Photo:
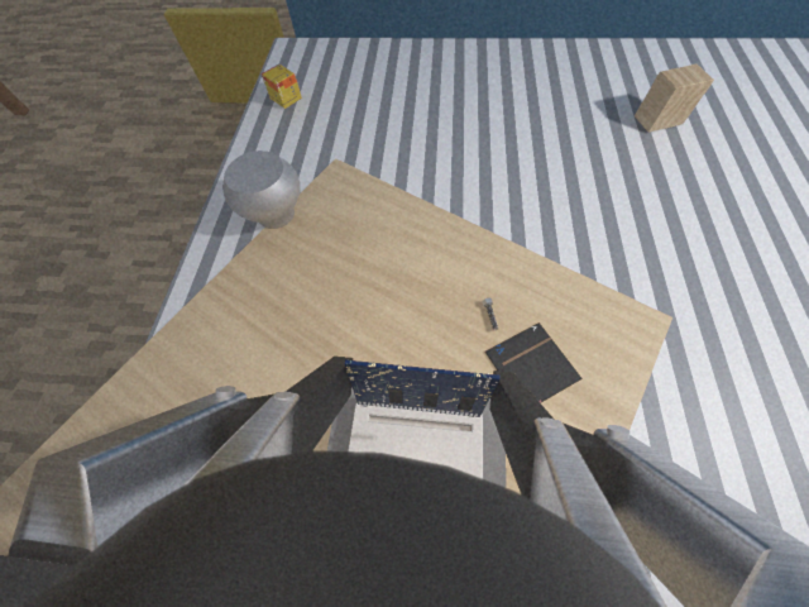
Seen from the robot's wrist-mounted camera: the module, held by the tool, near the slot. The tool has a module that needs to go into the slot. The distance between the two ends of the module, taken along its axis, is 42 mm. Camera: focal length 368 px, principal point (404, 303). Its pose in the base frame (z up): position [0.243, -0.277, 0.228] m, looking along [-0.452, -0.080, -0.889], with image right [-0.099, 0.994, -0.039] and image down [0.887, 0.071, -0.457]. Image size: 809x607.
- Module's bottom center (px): (418, 409)
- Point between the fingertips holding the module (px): (420, 383)
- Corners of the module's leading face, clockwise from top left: (359, 401), (478, 413), (478, 417), (359, 404)
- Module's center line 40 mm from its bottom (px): (421, 371)
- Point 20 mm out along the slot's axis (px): (419, 415)
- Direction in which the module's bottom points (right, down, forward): [0.01, 0.57, 0.82]
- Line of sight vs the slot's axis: 9.2°
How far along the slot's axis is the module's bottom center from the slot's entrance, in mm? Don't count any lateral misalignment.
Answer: Can't tell exactly from nearly end-on: probably 35 to 56 mm. A side view would settle it.
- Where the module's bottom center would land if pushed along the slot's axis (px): (418, 424)
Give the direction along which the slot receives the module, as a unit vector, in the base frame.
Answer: [0.00, 0.00, -1.00]
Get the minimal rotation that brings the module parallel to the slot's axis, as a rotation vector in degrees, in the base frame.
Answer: [1, 7, 0]
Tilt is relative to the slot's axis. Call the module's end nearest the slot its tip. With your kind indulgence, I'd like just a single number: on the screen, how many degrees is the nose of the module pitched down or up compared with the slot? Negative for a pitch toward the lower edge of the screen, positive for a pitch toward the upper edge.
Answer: -7.2°
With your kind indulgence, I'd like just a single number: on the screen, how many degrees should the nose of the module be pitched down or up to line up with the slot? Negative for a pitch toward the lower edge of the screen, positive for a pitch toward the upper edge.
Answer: +7.2°
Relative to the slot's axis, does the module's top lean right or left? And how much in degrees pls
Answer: Right, 1.9°
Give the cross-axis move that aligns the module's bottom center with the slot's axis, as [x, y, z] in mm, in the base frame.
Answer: [-0.7, 0.4, 0.0]
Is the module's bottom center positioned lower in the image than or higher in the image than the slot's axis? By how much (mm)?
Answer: Lower, 0.6 mm
